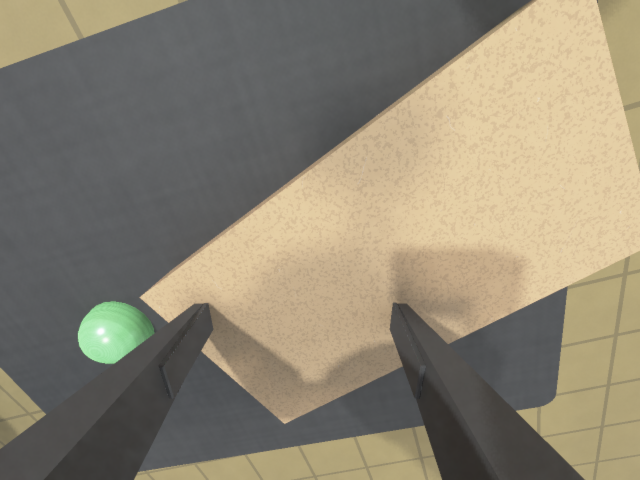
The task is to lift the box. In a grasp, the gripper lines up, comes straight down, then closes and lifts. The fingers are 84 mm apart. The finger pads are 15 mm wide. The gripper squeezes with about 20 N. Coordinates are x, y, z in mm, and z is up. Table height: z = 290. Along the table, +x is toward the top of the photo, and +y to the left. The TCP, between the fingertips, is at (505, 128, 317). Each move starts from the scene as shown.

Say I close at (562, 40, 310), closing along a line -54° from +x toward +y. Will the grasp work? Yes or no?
No

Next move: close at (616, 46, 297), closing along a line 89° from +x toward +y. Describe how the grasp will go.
It slips out as the fingers close.

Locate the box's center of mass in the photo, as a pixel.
(378, 257)

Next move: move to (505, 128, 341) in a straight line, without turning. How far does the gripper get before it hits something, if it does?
All the way
